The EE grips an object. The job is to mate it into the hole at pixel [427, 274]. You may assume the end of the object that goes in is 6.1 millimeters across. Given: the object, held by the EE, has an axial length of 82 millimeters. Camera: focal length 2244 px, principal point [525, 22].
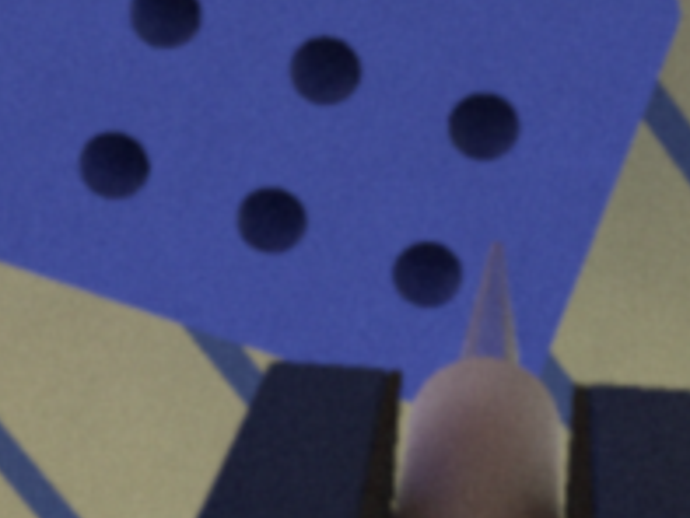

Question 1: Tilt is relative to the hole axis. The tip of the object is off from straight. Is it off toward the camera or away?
away
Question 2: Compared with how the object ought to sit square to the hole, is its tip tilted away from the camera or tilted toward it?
Away from the camera
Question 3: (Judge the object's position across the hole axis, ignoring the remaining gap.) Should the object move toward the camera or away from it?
away
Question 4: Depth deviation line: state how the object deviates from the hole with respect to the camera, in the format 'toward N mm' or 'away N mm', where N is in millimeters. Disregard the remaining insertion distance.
toward 6.7 mm
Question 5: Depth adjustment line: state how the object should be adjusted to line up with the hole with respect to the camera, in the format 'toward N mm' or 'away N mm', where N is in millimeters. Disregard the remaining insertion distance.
away 6.7 mm
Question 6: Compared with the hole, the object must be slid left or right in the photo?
Left
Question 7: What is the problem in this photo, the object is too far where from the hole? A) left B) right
B
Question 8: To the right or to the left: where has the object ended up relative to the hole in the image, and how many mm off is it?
To the right, 6.1 mm
